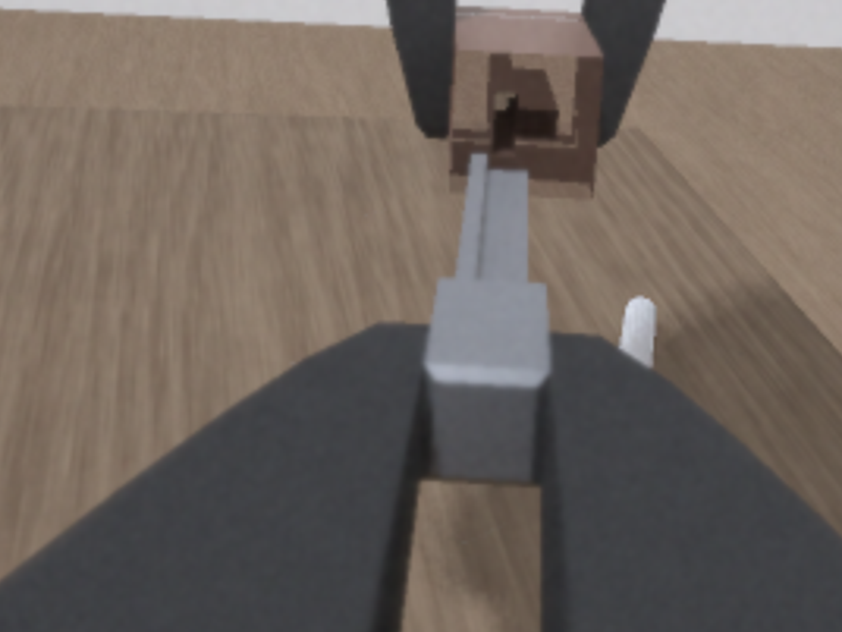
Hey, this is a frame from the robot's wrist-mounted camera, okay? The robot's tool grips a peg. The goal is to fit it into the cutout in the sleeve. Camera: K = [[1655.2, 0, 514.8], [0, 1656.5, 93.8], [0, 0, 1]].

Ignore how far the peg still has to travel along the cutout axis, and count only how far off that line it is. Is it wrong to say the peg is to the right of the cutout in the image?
Yes
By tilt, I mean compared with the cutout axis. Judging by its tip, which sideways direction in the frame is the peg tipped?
Right
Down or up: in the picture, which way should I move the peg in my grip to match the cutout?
up
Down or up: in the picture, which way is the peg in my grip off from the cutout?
down
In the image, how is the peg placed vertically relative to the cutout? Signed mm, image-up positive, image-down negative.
-7 mm
